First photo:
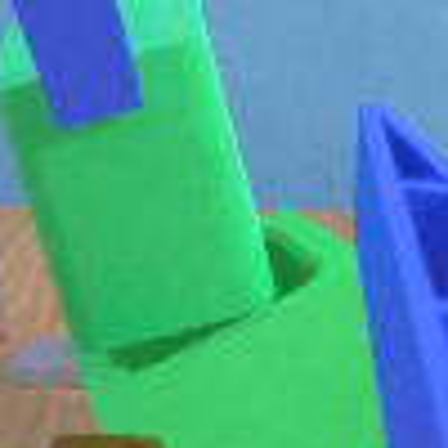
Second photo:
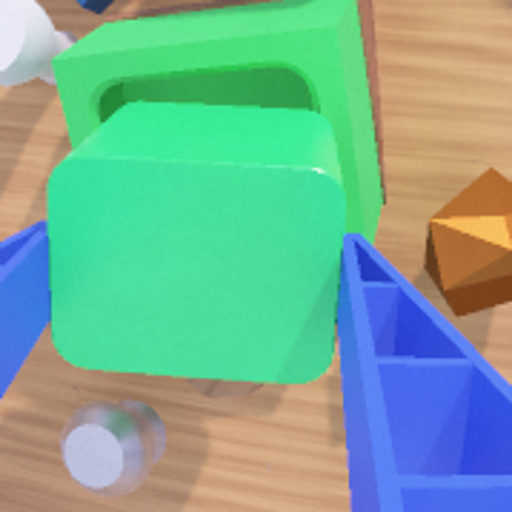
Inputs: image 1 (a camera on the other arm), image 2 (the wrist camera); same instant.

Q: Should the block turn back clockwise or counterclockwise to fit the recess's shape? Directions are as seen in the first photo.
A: counterclockwise

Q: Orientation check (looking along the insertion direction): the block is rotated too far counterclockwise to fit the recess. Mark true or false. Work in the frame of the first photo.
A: False

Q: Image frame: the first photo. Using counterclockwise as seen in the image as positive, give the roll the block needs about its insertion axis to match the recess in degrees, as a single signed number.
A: 11

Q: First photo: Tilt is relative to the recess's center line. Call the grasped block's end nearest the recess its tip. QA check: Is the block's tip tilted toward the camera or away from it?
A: The tip is tilted 11° away from the camera.

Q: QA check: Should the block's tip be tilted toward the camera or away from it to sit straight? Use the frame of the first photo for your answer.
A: The tip should be tilted 11° toward the camera.

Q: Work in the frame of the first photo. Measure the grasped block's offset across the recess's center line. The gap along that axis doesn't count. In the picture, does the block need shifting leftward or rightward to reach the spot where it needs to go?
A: It needs shifting rightward.

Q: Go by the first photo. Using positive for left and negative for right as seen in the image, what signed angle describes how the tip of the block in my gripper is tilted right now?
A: 9°

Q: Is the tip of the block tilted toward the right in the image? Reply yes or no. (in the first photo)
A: no

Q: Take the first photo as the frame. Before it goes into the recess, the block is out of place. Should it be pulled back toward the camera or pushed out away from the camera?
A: Pushed out

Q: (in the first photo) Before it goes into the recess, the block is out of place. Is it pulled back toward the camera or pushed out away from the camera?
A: Pulled back

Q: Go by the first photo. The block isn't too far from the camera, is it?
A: No, it isn't.
